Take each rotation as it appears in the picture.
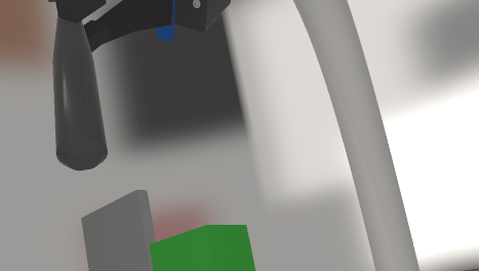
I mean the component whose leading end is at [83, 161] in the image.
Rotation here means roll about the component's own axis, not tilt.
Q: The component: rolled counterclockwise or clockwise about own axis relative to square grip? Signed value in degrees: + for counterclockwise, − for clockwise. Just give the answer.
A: 6
